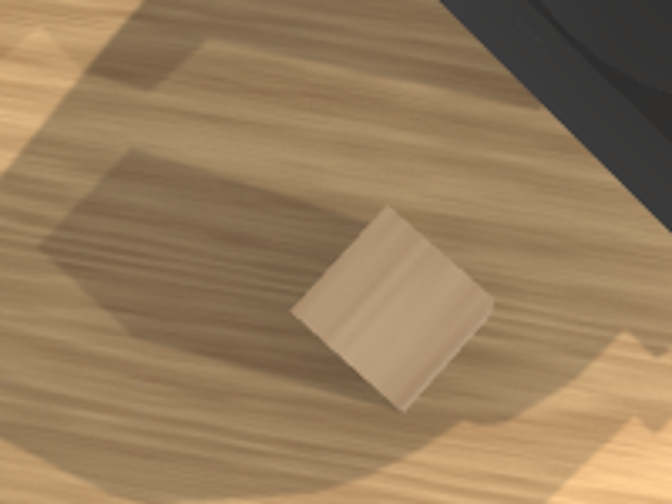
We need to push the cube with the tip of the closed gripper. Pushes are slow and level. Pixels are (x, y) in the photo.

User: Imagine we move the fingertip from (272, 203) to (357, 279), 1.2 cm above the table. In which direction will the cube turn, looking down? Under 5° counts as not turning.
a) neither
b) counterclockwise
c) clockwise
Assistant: a
